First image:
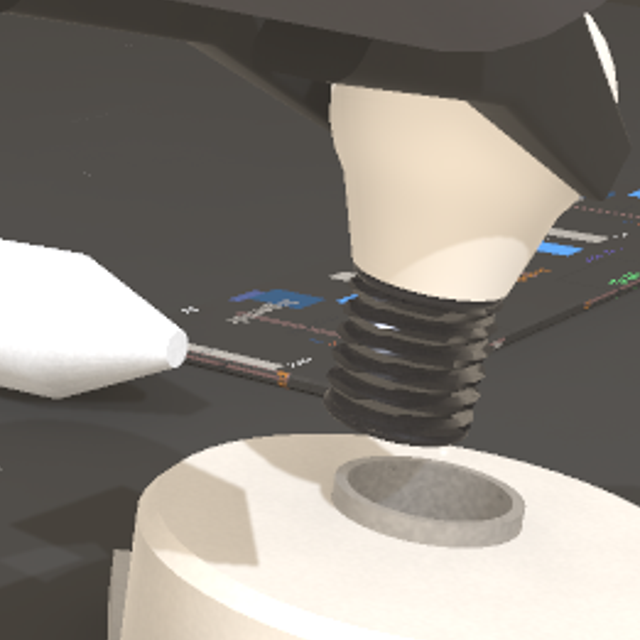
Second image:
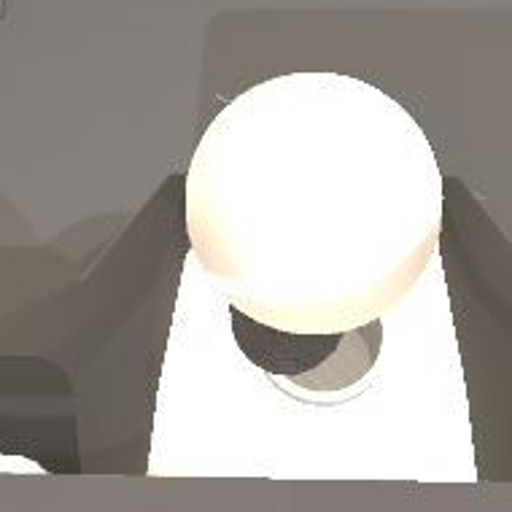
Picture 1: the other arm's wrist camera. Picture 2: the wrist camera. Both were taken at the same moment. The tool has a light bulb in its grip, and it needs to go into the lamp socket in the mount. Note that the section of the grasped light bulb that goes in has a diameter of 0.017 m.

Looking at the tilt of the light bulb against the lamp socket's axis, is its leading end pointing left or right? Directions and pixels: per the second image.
Left
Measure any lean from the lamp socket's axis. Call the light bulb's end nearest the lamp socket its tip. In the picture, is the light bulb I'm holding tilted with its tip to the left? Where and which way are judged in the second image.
Yes
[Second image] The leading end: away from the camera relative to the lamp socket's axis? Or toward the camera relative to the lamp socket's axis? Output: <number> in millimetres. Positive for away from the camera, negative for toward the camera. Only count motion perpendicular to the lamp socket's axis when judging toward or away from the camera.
-1.4
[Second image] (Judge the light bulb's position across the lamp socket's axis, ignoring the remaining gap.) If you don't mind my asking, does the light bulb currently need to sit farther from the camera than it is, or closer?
farther
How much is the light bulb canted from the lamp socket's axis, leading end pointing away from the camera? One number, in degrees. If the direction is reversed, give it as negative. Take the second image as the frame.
-2
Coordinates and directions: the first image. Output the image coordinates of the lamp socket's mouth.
(429, 489)
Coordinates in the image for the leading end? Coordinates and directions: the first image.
(394, 419)
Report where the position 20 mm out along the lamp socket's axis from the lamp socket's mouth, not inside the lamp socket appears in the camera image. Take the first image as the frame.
(460, 315)
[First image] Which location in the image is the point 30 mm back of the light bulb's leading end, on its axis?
(458, 157)
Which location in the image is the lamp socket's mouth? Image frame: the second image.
(322, 330)
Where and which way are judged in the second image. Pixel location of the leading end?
(286, 318)
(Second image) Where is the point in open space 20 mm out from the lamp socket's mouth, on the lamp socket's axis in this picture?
(330, 276)
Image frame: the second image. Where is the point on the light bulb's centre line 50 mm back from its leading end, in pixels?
(329, 132)
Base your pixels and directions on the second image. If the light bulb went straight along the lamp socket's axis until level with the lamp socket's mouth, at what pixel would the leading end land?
(285, 334)
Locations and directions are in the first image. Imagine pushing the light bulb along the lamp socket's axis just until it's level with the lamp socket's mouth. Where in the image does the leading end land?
(385, 473)
